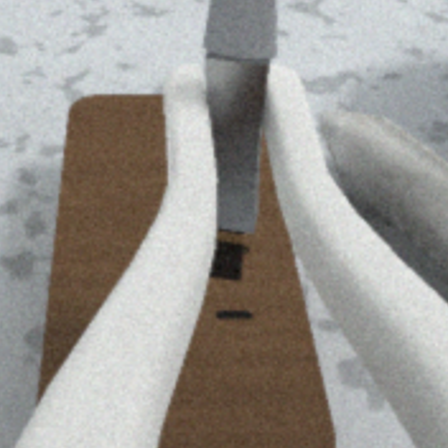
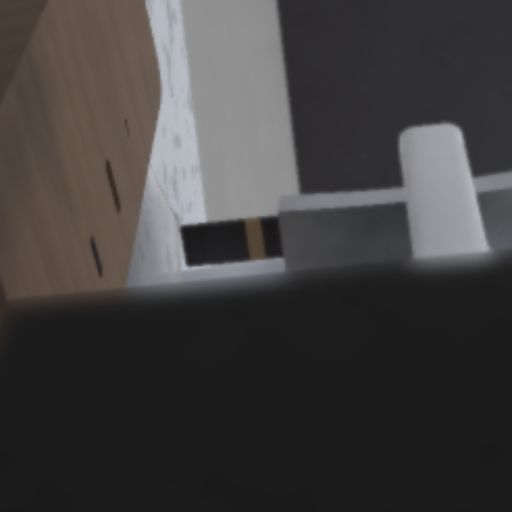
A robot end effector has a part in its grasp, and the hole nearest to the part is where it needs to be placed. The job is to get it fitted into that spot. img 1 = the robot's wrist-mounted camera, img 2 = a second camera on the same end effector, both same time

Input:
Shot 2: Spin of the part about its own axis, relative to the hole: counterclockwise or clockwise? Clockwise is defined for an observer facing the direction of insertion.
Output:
Clockwise

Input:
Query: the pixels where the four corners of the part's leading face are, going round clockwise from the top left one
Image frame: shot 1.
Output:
(207, 271), (241, 277), (240, 282), (206, 276)

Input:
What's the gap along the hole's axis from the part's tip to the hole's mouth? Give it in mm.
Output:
8.5 mm

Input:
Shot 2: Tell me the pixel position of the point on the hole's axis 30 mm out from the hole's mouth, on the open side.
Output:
(425, 216)

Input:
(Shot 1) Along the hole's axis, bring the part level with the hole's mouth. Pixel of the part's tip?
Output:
(220, 332)

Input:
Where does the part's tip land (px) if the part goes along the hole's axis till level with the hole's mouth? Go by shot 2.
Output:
(87, 258)

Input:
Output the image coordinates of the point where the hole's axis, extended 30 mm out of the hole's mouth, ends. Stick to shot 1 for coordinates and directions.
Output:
(249, 103)

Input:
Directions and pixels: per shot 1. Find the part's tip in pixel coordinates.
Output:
(223, 276)

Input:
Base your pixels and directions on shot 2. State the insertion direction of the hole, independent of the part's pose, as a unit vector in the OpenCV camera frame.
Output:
[-0.99, 0.12, 0.03]

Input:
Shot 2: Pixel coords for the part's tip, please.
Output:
(183, 246)

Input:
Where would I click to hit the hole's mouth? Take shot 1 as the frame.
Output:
(234, 315)

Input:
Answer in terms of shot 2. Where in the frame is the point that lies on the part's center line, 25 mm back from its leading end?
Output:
(470, 217)

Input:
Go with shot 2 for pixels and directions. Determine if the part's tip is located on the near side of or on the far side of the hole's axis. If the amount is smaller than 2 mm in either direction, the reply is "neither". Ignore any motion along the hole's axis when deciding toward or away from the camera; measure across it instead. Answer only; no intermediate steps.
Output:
Near side

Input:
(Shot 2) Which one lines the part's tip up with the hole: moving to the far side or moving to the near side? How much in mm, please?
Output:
Far side, 3.2 mm

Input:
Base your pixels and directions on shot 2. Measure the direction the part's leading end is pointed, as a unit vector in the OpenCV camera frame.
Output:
[-0.99, 0.11, 0.06]

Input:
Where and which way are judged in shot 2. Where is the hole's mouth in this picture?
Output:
(96, 257)

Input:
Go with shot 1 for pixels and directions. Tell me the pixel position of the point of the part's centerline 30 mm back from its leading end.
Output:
(239, 48)
